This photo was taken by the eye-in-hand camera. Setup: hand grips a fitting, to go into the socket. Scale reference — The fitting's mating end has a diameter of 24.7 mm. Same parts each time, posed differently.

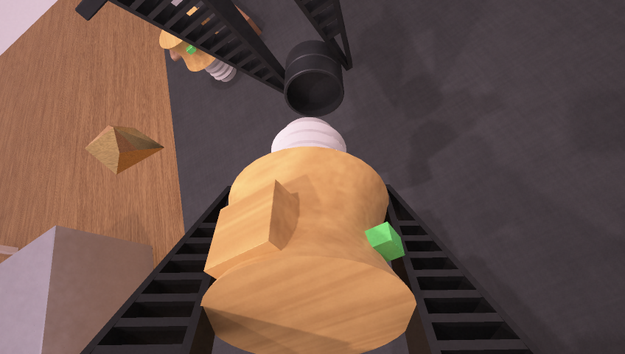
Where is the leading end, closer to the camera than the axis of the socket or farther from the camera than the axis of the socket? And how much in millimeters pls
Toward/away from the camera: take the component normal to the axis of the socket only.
Farther, 5.9 mm

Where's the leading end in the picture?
(308, 140)

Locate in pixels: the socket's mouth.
(314, 95)

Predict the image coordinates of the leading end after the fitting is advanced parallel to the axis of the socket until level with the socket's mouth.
(308, 105)

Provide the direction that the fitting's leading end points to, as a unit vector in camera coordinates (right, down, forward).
[-0.01, -0.66, 0.75]

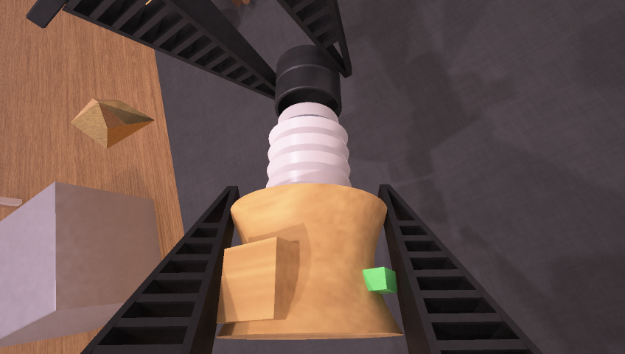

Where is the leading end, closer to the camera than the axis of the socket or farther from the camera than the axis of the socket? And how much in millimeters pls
0.0 mm

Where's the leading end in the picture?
(308, 121)

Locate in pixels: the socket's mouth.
(308, 110)

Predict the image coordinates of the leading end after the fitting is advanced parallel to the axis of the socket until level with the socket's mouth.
(308, 110)

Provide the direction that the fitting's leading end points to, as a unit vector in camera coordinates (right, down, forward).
[-0.01, -0.89, 0.46]

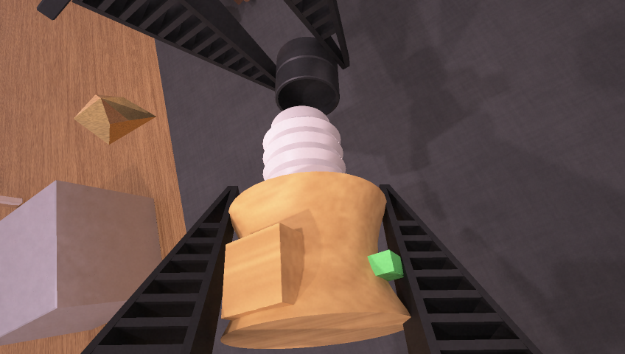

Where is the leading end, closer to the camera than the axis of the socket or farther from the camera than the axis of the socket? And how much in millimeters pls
Farther, 1.4 mm

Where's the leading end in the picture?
(300, 126)

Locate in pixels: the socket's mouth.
(307, 100)

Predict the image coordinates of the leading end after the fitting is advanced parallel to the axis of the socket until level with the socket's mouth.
(300, 102)

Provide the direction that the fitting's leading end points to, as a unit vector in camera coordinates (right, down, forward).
[-0.09, -0.83, 0.55]

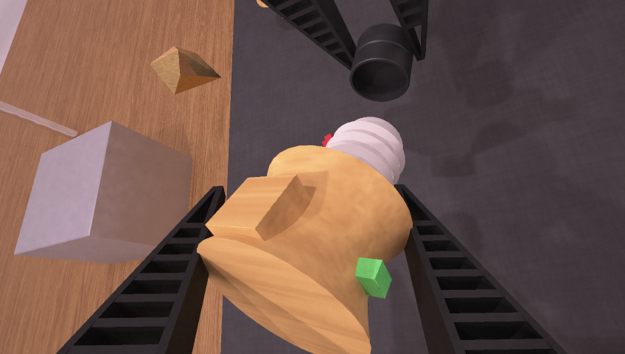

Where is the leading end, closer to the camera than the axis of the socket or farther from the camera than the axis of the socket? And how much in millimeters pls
Farther, 0.3 mm

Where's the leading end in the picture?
(374, 140)

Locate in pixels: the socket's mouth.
(378, 82)

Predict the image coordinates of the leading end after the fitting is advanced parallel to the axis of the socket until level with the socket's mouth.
(384, 83)

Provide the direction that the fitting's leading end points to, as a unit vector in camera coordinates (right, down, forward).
[0.46, -0.64, 0.62]

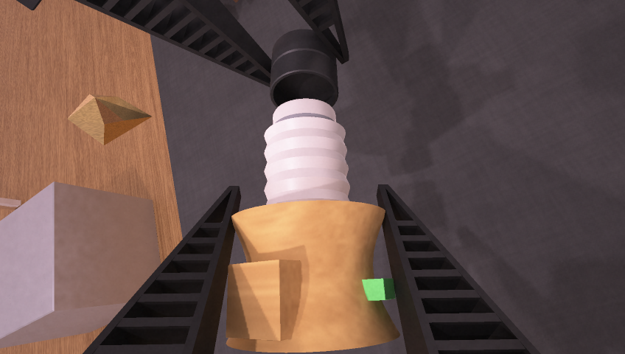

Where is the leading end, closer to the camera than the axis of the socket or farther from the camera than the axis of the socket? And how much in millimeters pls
Closer, 0.1 mm

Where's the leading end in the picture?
(304, 114)

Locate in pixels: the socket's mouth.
(304, 96)

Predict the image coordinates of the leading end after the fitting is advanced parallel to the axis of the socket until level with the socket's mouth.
(304, 96)

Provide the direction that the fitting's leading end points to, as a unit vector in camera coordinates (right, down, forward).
[-0.04, -0.95, 0.31]

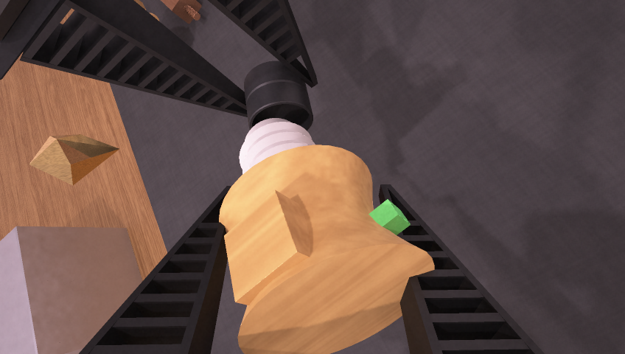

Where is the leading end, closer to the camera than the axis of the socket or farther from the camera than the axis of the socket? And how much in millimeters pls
Farther, 3.8 mm

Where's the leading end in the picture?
(272, 141)

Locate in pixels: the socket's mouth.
(281, 123)

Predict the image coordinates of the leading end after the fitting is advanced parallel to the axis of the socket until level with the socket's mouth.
(270, 130)

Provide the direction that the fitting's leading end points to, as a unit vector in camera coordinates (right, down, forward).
[-0.32, -0.64, 0.70]

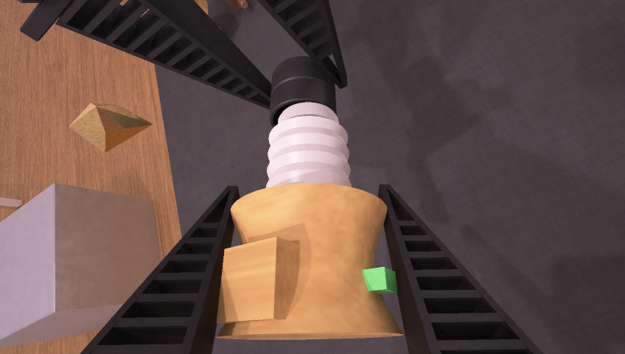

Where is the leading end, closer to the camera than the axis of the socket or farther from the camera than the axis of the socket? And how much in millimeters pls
Closer, 2.1 mm

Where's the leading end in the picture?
(308, 121)

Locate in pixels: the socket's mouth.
(303, 121)

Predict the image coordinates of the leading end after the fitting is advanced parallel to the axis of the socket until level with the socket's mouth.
(308, 118)

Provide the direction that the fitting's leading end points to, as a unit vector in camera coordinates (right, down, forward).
[-0.01, -0.89, 0.46]

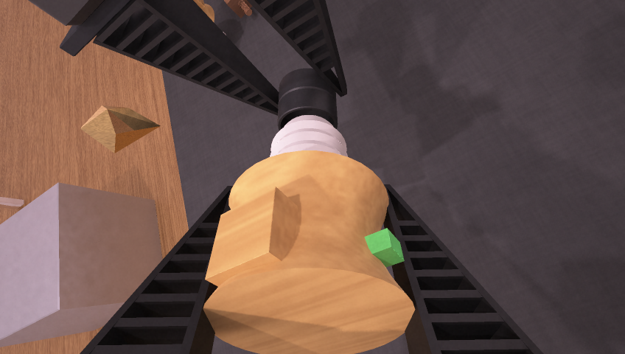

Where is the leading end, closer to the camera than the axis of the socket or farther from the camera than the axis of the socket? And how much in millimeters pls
Closer, 6.4 mm

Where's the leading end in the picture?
(308, 137)

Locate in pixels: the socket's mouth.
(307, 126)

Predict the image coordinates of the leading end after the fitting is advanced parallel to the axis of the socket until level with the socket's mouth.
(308, 118)

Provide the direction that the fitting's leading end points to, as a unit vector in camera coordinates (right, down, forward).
[-0.01, -0.69, 0.72]
